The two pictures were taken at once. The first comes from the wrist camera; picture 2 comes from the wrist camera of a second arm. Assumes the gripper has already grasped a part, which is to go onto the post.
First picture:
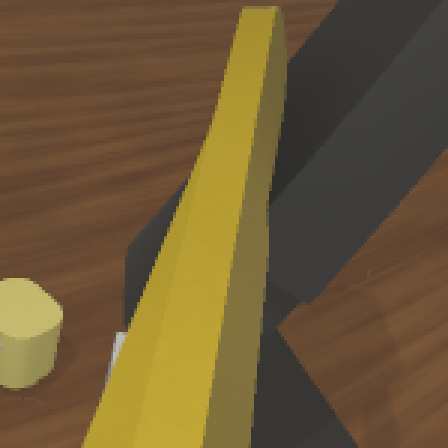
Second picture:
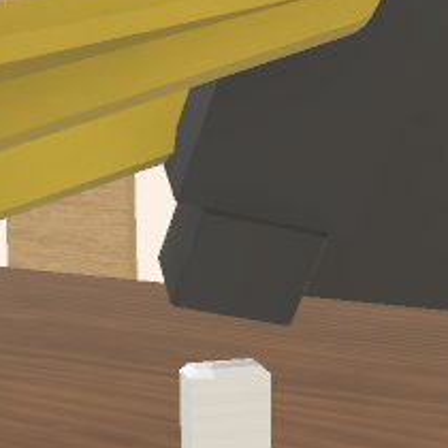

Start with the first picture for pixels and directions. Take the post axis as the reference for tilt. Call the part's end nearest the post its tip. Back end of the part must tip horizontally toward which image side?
Left
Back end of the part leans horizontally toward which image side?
Right
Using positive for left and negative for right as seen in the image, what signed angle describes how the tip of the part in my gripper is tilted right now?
22°
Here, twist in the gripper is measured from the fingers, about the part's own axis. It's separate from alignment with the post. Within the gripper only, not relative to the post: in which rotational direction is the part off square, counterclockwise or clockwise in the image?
Counterclockwise
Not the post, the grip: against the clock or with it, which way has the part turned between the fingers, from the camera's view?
against
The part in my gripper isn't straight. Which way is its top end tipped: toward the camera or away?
Away from the camera.
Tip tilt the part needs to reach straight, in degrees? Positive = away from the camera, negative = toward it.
+18°
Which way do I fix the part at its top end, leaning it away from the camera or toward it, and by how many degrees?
Toward the camera, 18°
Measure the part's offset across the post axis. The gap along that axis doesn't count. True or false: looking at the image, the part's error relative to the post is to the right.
True
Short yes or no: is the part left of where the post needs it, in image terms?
No
